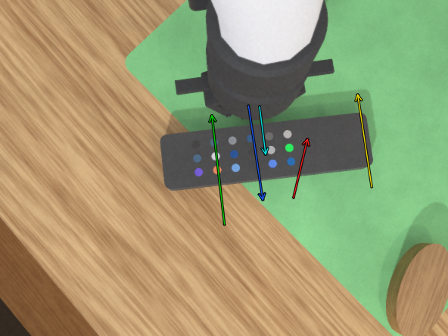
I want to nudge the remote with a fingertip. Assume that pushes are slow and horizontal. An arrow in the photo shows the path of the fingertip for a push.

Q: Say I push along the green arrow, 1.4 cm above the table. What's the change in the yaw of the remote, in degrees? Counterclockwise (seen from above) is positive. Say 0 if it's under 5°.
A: -40
